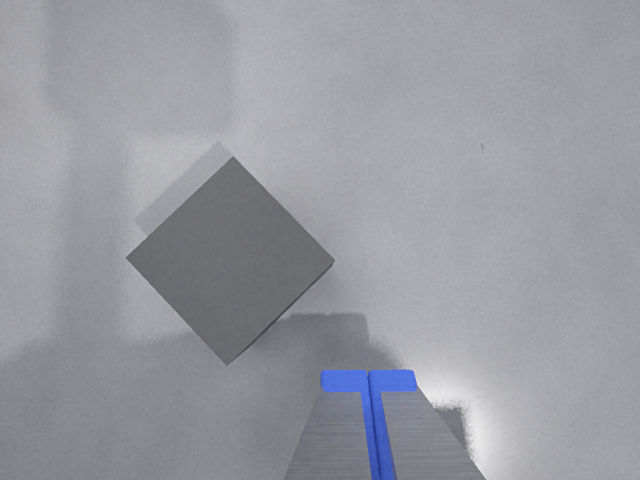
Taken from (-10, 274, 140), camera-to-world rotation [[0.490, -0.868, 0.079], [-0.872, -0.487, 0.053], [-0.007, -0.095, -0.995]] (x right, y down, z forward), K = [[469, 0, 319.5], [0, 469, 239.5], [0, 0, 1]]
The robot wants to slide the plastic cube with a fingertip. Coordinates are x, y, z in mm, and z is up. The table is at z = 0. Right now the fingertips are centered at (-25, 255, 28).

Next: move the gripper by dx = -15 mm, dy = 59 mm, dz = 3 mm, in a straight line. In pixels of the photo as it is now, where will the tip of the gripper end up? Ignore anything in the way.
(112, 313)

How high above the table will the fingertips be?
32 mm

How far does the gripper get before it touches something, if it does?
About 19 mm

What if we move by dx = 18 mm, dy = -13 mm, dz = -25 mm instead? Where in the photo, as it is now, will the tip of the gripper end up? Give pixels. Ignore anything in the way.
(429, 331)

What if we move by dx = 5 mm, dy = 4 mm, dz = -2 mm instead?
(359, 352)

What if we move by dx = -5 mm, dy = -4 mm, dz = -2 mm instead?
(369, 407)

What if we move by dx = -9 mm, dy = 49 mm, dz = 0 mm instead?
(166, 308)
